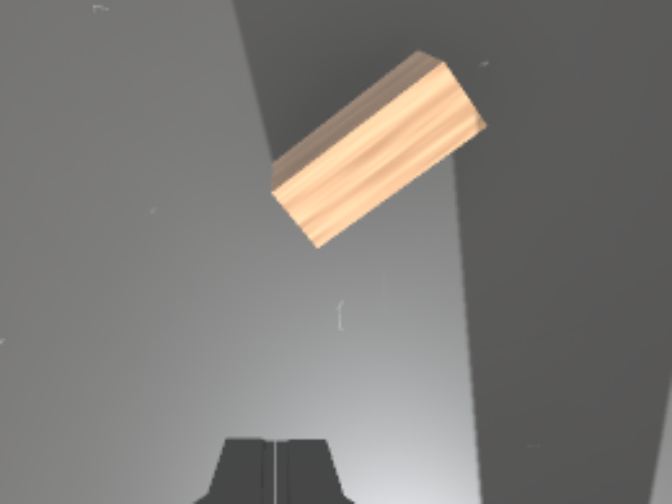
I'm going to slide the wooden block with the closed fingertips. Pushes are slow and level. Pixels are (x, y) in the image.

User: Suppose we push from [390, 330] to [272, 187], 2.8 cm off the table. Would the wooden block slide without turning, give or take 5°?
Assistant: No.

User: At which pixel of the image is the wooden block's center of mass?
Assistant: [369, 146]
